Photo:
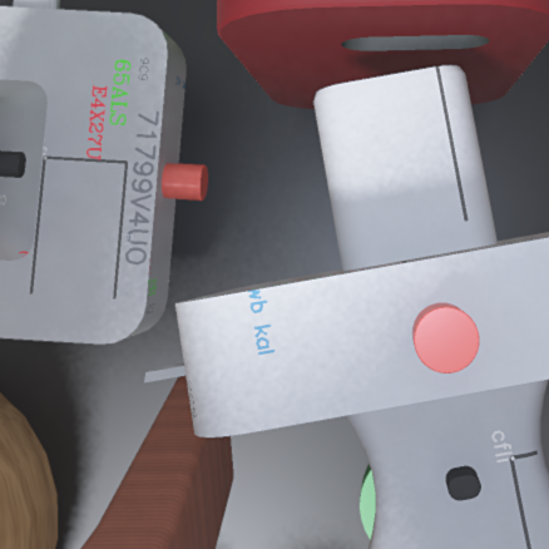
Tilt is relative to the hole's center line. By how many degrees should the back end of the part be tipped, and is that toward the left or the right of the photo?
9°, toward the left.
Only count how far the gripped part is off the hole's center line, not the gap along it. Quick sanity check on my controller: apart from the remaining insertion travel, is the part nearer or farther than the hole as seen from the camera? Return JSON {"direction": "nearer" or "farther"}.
{"direction": "nearer"}
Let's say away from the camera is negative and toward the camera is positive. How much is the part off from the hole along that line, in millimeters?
+5.1 mm
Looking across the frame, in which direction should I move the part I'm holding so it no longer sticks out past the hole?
To the right.
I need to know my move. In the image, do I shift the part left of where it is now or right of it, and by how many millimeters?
Right of it, 3.9 mm
